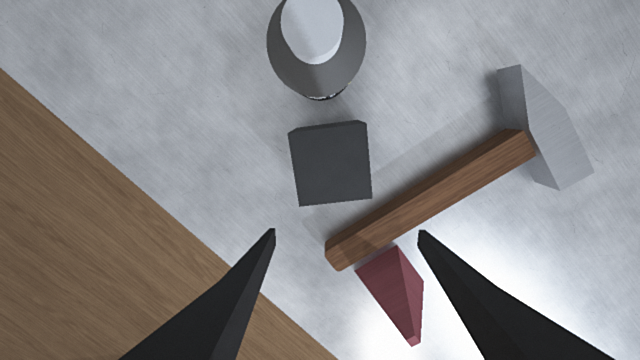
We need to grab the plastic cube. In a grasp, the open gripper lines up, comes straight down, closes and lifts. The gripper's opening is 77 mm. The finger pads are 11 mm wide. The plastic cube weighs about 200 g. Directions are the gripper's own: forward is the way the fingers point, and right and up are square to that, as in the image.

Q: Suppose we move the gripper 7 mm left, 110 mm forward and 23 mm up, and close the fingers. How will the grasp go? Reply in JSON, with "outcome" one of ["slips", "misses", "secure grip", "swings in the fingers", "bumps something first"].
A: {"outcome": "secure grip"}
